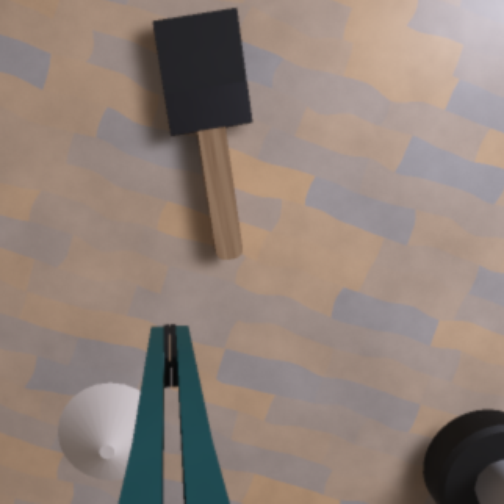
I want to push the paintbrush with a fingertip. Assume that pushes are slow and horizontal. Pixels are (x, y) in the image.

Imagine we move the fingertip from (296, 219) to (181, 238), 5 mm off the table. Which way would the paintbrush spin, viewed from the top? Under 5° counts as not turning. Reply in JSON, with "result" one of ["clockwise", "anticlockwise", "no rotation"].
{"result": "clockwise"}
